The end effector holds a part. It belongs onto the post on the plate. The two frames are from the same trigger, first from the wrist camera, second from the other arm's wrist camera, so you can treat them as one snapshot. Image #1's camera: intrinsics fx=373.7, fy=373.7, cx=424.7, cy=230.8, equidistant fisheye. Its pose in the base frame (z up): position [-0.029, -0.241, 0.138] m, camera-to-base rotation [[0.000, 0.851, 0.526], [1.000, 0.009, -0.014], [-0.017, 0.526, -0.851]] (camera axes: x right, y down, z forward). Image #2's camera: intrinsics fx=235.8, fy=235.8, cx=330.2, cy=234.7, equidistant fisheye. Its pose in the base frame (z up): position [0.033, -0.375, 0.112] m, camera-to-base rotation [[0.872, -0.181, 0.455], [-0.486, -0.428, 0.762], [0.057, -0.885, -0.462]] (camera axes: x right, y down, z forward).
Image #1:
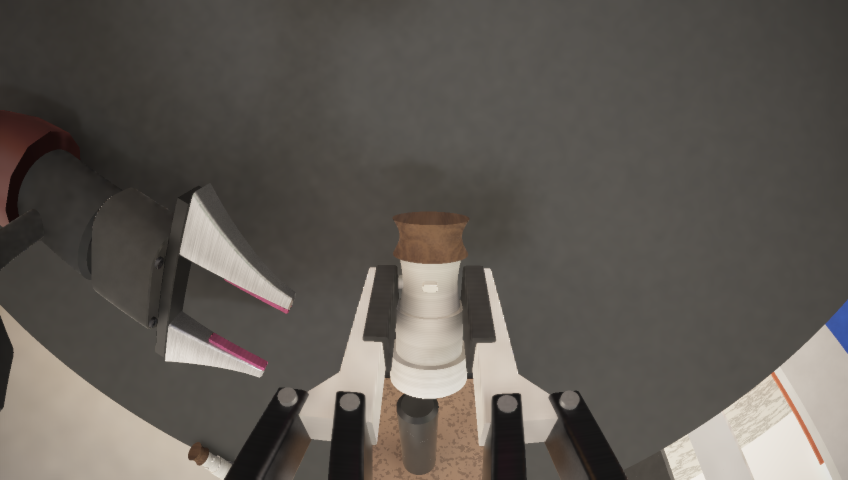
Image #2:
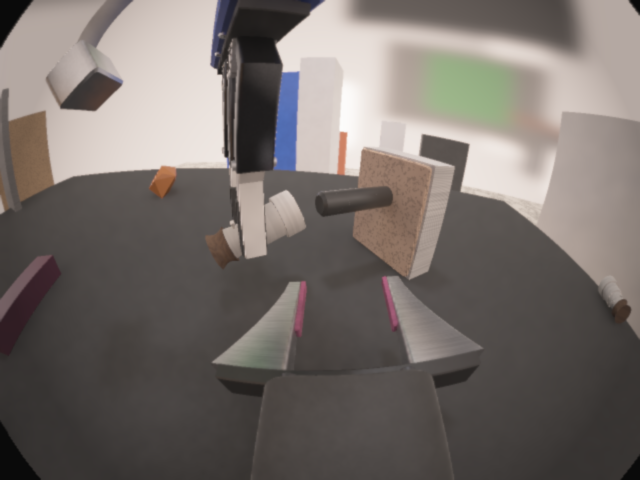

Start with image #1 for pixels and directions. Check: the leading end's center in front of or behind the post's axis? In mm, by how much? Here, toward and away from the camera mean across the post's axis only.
3 mm behind

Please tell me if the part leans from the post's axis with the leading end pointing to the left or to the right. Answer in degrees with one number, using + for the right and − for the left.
-1

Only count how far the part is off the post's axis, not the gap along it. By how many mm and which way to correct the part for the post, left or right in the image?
4 mm left

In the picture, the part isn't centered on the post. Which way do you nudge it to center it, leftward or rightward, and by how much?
Leftward, 4 mm

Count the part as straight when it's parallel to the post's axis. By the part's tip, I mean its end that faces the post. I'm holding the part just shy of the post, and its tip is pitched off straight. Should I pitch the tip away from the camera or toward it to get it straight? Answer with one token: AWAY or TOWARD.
AWAY

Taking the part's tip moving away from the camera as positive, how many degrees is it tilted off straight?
-20°
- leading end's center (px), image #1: (428,376)
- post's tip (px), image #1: (417,403)
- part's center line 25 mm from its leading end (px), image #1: (429,315)
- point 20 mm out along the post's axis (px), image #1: (416,374)
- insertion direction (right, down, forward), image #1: [0.00, 0.85, 0.53]
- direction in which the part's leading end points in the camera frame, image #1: [-0.01, 0.98, 0.21]
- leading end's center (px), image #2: (295,209)
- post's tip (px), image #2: (319,204)
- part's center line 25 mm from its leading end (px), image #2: (260,227)
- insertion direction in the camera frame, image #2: [0.87, -0.18, 0.45]
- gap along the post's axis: 15 mm
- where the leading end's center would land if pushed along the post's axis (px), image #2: (316,206)
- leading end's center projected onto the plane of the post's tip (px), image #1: (428,398)
